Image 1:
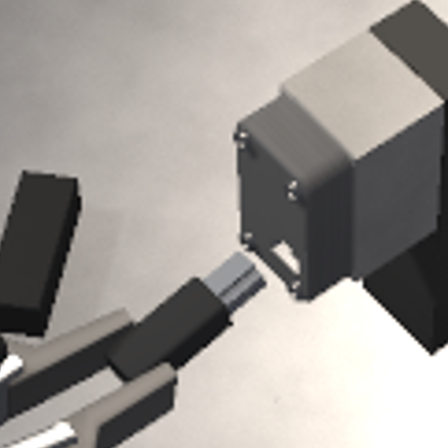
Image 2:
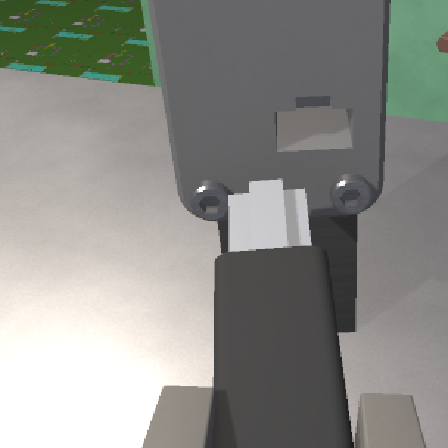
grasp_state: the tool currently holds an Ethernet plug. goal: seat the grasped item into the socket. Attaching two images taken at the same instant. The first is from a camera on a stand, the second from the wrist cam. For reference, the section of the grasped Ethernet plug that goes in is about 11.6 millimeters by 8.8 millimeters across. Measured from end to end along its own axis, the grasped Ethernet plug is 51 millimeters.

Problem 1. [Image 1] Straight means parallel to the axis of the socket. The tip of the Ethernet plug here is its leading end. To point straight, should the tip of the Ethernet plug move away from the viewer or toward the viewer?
away

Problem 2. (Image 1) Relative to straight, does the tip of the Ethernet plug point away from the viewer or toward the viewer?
toward

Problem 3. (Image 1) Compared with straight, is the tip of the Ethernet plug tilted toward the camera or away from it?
The tip is tilted 7° toward the camera.

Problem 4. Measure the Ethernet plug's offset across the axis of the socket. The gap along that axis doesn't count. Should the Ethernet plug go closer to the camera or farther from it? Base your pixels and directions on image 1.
Closer

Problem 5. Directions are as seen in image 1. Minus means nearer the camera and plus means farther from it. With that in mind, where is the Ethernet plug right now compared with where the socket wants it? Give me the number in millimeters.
+11.9 mm

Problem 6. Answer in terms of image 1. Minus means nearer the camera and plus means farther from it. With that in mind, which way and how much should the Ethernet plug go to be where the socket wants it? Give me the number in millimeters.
-11.9 mm

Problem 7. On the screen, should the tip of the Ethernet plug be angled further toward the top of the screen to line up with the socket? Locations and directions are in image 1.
No

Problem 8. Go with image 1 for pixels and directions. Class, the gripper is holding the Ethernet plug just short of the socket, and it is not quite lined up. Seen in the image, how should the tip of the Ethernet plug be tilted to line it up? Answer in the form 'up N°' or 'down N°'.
down 6°

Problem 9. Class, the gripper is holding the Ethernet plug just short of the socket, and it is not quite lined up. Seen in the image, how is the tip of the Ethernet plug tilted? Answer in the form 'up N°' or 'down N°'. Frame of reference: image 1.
up 6°
